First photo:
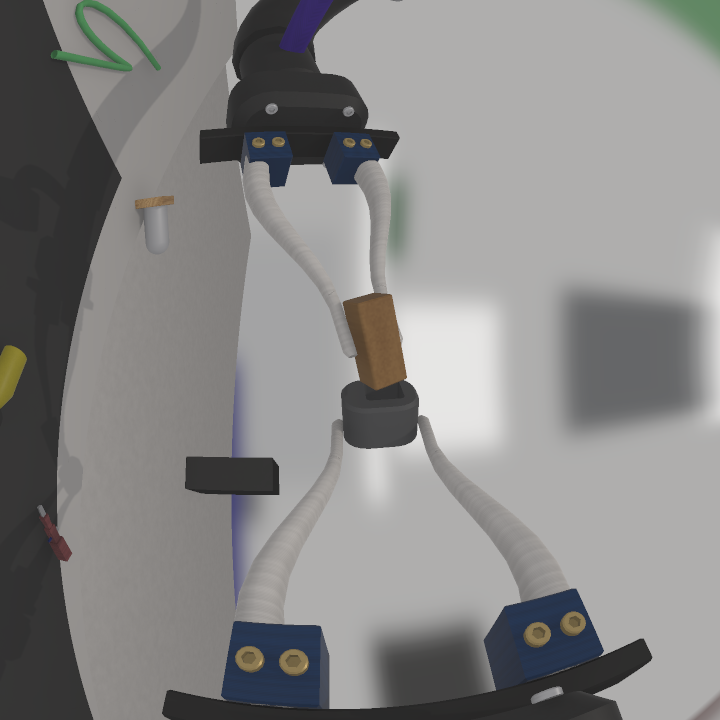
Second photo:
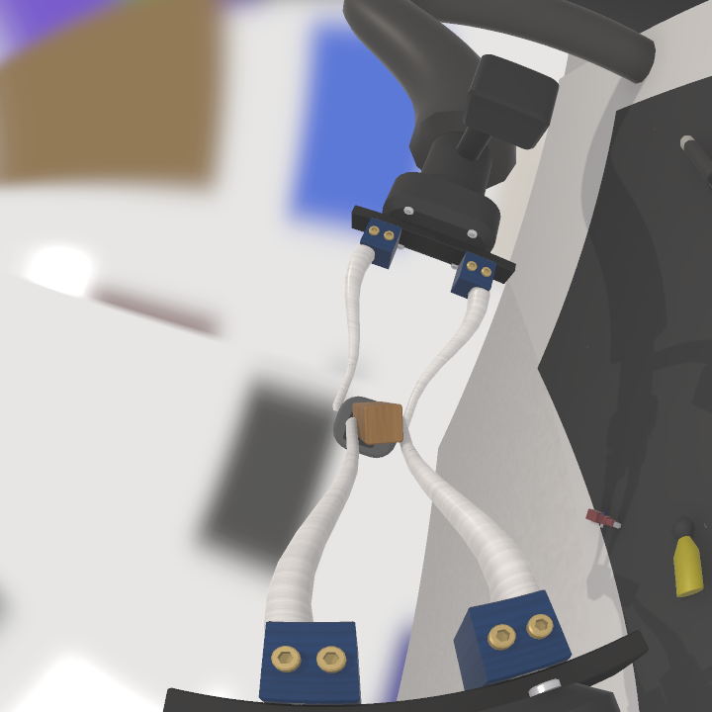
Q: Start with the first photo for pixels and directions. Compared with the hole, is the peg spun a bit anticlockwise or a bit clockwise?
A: anticlockwise

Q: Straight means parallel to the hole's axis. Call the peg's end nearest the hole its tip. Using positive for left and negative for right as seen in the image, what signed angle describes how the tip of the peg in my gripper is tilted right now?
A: -10.6°

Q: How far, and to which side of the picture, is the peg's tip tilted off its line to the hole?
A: 10.6° to the right

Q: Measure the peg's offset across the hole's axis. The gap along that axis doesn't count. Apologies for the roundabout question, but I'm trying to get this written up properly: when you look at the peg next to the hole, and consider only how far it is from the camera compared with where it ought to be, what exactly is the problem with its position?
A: It's too close to the camera

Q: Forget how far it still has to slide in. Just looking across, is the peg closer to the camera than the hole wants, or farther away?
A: closer

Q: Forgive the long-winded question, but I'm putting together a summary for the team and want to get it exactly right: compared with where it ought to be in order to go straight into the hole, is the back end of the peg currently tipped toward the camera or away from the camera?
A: Away

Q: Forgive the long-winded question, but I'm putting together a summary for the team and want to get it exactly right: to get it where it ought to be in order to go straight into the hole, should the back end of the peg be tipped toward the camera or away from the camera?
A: Toward

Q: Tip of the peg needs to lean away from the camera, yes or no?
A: Yes
